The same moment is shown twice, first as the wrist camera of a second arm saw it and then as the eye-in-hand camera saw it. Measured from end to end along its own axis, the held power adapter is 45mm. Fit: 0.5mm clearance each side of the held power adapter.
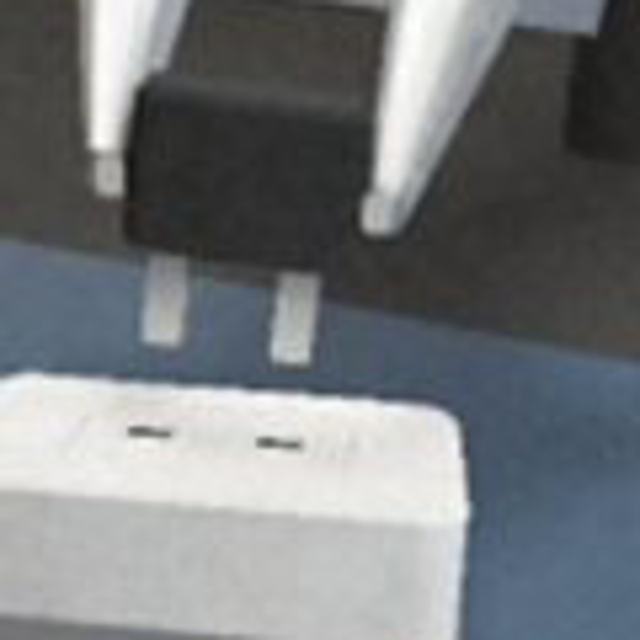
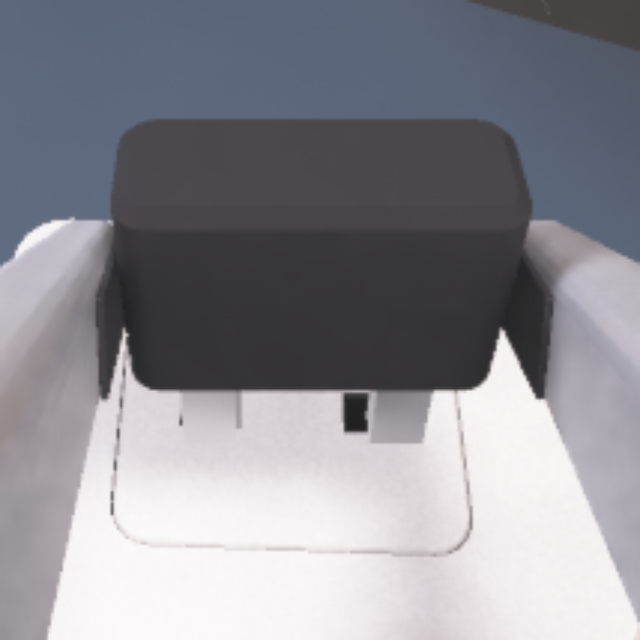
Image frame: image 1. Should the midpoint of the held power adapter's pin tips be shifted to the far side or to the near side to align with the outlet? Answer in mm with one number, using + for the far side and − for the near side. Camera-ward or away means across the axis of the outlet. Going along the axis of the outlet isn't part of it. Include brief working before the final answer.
Image 1: leading end at (225, 349), outlet at (214, 438)
Image 2: leading end at (302, 431), outlet at (291, 410)
Let g be the gap along the axis, d the offset away from image 1's camera, and s the offset to the right in image 1
s ≈ 1.1 mm
In image 1 it looks 15.3 mm out along the axis: 0.96 g + 0.29 d = 15.3
In image 2 it looks -2.1 mm out along the axis: 0.42 g - 0.86 d - 0.31 s = -2.1
Solving: g = 13.4 mm, d = 8.6 mm
Answer: -8.6

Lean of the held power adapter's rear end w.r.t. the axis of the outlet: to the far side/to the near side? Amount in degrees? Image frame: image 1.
Near side, 10°

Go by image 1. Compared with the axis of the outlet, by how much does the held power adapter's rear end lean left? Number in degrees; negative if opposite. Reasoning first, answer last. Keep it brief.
Leading end at (225, 349)
30 mm back along its center line: (245, 180)
If it were straight, that would be at (235, 173)
The difference has a component of 10.2 px right
At about 6.09 px/mm, that's 10.2 / 6.09 = 1.7 mm
Its rear end leans asin(1.7 / 30) = 3° that way, so its leading end points left
Answer: -3
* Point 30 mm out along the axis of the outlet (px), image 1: (224, 261)
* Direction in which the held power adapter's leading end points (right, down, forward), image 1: [-0.10, 0.91, 0.41]
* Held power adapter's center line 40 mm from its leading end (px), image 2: (317, 198)
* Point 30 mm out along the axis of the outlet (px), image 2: (319, 299)
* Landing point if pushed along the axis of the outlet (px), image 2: (291, 472)
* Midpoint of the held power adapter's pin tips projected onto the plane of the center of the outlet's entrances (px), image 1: (221, 424)

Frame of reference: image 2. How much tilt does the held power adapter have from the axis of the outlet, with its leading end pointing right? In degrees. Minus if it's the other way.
+6

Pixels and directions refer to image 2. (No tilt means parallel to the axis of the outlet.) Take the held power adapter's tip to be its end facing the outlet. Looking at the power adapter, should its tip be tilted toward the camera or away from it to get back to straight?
away

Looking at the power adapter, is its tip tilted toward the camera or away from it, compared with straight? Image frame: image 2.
toward
